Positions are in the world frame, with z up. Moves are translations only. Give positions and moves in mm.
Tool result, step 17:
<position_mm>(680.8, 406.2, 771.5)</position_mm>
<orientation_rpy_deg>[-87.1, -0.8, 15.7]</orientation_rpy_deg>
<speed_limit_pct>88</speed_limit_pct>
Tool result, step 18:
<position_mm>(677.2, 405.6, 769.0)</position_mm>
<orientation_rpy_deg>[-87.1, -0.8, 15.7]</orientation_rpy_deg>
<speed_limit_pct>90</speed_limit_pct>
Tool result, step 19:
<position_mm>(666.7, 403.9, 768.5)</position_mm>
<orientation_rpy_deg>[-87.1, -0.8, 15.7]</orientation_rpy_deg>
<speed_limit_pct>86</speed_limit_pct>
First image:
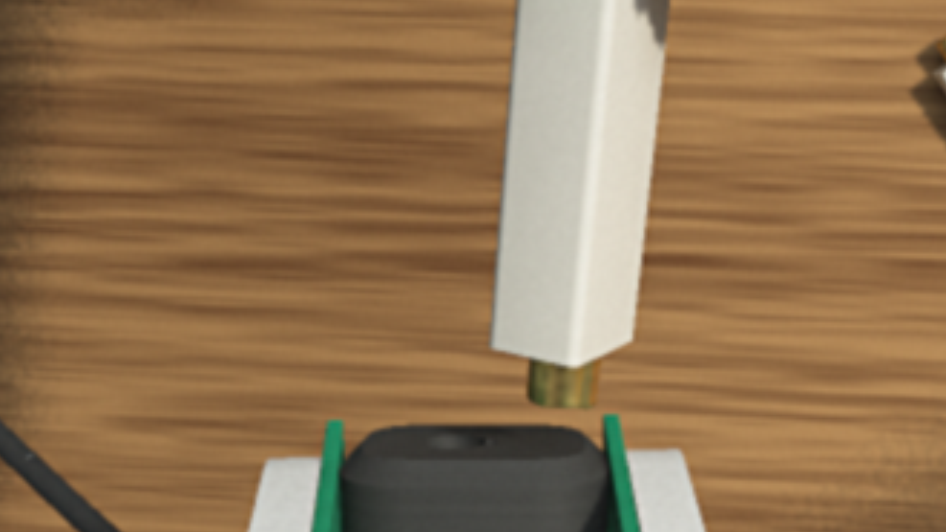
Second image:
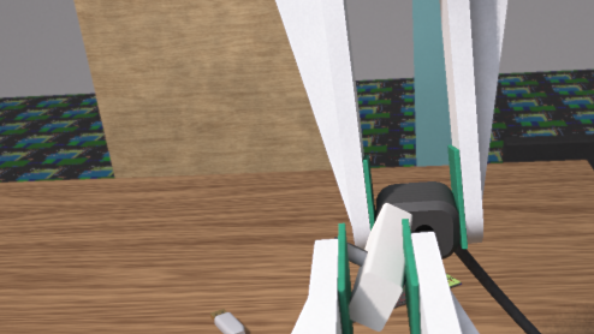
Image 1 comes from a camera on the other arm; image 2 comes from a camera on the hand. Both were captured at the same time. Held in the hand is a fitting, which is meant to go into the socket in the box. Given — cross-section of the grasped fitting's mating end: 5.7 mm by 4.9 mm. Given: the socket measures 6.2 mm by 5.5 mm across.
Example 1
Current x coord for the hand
666.7
